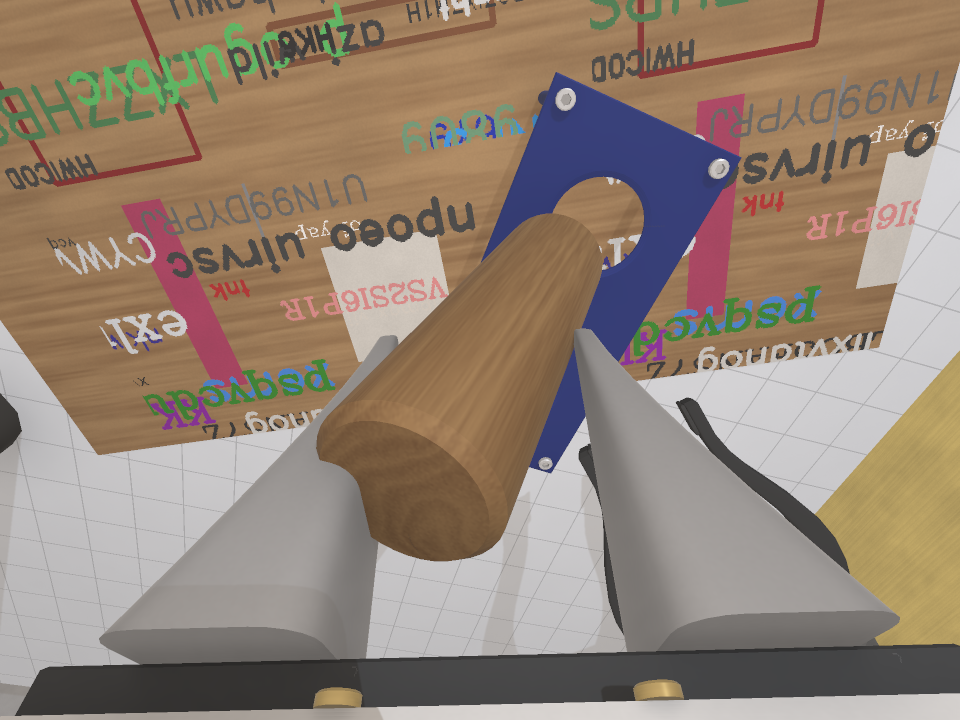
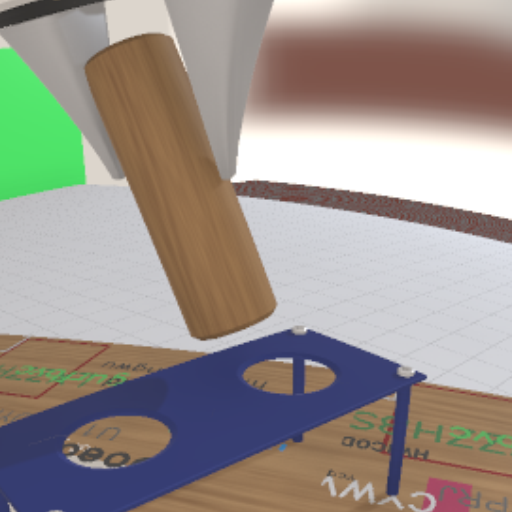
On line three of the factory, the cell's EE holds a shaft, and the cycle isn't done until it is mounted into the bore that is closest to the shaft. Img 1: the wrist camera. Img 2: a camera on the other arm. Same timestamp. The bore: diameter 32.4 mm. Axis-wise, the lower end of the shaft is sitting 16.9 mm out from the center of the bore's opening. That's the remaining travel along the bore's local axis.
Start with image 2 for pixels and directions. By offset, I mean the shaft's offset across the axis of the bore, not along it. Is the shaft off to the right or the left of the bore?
It's off to the left.
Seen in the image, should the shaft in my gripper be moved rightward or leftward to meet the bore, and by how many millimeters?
Rightward, 18.1 mm
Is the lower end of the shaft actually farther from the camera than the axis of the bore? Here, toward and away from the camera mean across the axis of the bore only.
Yes
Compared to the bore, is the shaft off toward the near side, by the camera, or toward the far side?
Toward the far side, 2.3 mm.
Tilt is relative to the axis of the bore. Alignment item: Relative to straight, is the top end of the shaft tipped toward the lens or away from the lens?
The top end is tipped 8° away from the lens.
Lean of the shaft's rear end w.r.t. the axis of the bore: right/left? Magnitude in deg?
19 degrees left
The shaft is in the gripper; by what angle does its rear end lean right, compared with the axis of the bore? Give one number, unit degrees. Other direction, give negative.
-19
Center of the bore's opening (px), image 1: (597, 227)
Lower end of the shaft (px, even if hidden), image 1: (552, 262)
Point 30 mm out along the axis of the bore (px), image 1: (620, 253)
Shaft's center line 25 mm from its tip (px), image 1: (532, 292)
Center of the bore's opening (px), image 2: (289, 371)
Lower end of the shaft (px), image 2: (235, 324)
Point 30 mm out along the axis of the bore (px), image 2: (289, 289)
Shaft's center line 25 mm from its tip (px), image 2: (209, 256)
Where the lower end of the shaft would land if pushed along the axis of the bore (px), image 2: (237, 369)
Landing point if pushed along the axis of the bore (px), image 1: (545, 247)
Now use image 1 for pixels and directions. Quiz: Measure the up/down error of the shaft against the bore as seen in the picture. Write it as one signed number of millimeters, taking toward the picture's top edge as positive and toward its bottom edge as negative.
-6.6 mm
